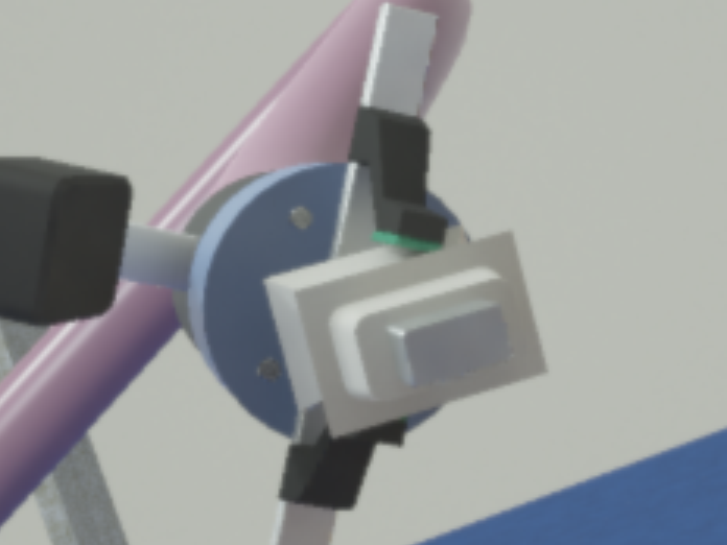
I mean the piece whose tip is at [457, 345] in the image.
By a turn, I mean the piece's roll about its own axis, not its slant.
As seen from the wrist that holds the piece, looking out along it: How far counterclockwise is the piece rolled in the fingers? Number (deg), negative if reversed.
-26
